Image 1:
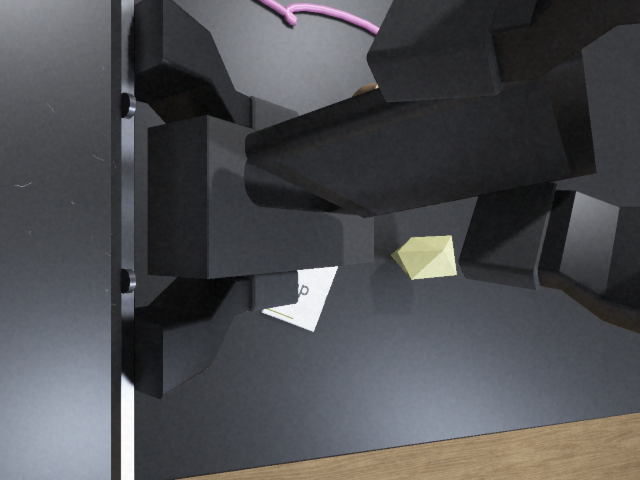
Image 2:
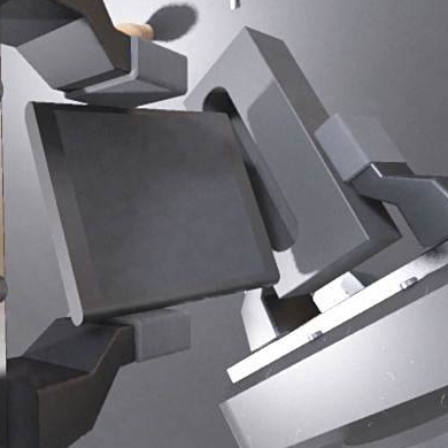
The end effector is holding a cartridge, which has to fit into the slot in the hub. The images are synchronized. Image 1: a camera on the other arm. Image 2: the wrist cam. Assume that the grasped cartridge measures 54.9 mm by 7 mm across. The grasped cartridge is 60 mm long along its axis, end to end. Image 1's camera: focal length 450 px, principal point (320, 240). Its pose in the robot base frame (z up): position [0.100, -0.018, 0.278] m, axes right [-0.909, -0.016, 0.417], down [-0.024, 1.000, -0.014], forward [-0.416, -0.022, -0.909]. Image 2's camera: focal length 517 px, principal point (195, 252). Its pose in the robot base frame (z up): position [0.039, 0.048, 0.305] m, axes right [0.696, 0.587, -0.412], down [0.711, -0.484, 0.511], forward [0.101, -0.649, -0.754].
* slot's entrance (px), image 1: (317, 188)
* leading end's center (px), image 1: (318, 183)
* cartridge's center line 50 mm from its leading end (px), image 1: (532, 128)
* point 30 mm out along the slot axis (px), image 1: (417, 181)
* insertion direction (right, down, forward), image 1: [-0.84, 0.00, 0.55]
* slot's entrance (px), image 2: (246, 165)
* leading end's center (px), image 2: (246, 197)
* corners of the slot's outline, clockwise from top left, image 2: (220, 79), (304, 235), (274, 258), (197, 106)
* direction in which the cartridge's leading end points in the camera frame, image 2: [0.81, -0.11, 0.58]
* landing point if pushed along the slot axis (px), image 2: (264, 197)
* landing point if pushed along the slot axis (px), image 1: (291, 185)
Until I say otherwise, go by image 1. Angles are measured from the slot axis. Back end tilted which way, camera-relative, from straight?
Away from the camera.
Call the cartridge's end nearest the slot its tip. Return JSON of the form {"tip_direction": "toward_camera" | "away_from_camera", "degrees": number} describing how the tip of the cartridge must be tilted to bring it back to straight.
{"tip_direction": "away_from_camera", "degrees": 2}
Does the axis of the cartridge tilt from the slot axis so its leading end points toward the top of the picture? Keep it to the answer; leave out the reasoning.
no
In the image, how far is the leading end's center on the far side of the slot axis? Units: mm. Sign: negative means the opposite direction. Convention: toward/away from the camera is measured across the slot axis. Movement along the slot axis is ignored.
-13
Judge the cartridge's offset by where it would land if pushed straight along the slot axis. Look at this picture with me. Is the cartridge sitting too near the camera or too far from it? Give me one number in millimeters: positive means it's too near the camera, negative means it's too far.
+13 mm
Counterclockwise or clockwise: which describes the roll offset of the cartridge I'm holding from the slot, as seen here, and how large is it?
Clockwise, 10°.
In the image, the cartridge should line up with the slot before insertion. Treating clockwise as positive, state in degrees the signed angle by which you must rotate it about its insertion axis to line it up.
-10°
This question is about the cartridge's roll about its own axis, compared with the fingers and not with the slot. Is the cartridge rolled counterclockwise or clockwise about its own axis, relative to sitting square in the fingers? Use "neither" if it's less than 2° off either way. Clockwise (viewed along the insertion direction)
counterclockwise
